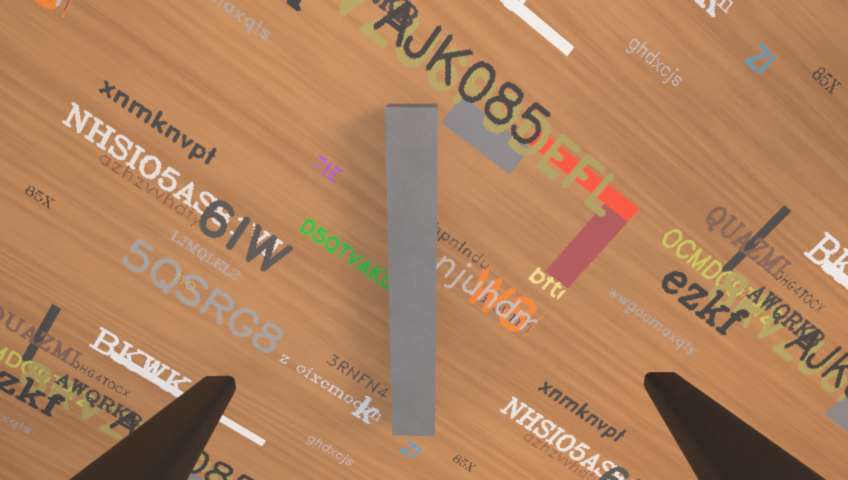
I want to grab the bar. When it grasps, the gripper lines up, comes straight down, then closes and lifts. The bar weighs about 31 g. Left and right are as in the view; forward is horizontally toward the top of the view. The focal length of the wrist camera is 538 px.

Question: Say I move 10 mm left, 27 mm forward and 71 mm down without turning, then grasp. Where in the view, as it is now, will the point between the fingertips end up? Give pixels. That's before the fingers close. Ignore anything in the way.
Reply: (409, 205)

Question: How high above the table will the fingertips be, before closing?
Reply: 7 mm

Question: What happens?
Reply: It's held firmly, and lifts cleanly.
